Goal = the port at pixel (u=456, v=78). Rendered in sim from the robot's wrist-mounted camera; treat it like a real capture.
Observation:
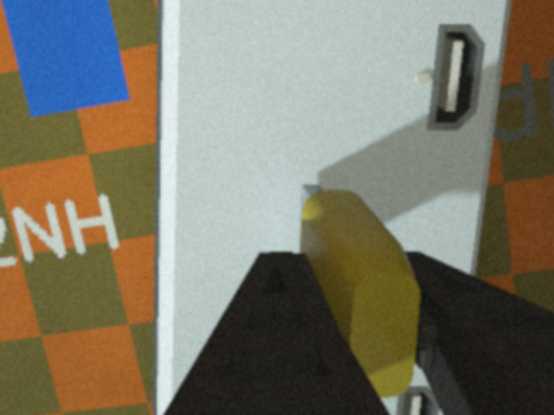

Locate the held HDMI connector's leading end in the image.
(313, 224)
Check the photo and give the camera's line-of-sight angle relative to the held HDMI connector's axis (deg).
29.1 degrees
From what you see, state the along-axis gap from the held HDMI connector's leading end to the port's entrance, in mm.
1 mm
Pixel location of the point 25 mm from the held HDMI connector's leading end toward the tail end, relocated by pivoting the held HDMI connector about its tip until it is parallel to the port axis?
(365, 319)
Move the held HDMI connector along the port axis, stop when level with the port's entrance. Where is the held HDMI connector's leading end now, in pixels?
(311, 220)
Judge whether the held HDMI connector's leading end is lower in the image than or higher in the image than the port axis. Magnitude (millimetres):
lower, 24 mm
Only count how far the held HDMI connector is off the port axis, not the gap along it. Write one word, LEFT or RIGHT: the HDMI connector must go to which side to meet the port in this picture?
RIGHT
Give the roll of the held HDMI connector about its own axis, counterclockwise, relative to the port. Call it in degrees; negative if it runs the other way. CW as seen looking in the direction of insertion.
0.7
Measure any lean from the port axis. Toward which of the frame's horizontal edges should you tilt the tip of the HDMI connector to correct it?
Toward the top edge
